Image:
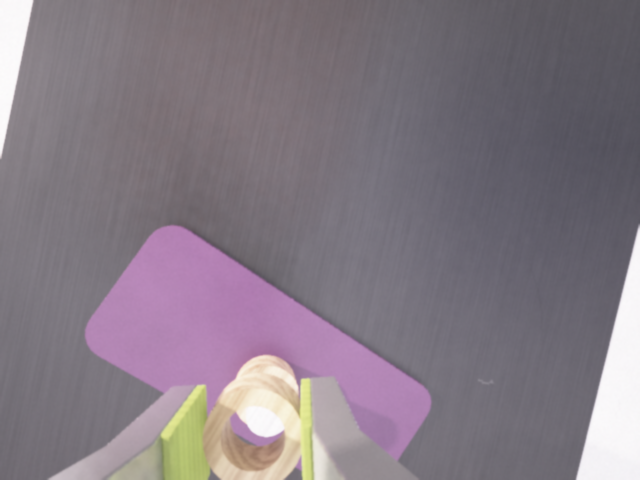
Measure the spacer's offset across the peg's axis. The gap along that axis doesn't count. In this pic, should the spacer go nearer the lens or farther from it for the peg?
Farther
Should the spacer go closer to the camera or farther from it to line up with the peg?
Farther
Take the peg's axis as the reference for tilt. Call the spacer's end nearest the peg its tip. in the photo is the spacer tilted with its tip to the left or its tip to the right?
right
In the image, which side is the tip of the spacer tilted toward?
Right
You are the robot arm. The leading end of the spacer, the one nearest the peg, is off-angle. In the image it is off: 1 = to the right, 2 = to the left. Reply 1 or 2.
1
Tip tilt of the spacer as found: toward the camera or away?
As found, the tip is tilted 5° away from the camera.
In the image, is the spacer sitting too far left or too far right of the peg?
Left
